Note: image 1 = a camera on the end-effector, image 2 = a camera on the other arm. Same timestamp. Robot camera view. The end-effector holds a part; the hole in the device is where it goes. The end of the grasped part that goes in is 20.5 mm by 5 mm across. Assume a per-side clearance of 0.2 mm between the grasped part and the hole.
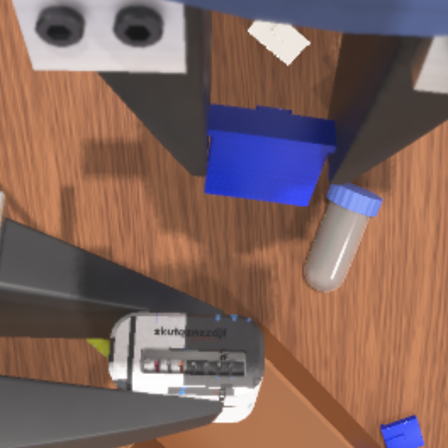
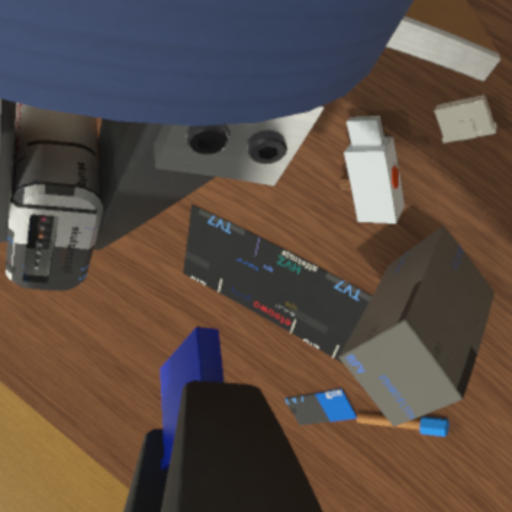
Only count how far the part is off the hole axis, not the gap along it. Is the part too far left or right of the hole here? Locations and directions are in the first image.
right
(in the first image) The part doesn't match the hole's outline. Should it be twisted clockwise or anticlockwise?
anticlockwise
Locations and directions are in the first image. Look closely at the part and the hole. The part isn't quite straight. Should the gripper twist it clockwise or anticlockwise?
anticlockwise
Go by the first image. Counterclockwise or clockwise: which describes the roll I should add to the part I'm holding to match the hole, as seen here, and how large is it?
Counterclockwise, 4°.
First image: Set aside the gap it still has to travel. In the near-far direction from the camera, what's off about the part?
It's too far from the camera.
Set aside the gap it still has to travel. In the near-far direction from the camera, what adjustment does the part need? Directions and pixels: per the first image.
Move it nearer the camera.
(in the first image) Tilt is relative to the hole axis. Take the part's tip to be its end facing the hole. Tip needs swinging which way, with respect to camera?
Away from the camera.
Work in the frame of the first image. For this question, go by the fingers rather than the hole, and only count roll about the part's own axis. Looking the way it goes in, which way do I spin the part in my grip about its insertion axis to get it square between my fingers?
Counterclockwise
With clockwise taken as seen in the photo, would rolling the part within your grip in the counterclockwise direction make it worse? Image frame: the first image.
No
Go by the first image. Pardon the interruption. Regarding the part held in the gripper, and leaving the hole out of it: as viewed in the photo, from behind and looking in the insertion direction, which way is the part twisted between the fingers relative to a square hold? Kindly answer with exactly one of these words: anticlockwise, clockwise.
clockwise
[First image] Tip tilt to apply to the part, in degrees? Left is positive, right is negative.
-4°
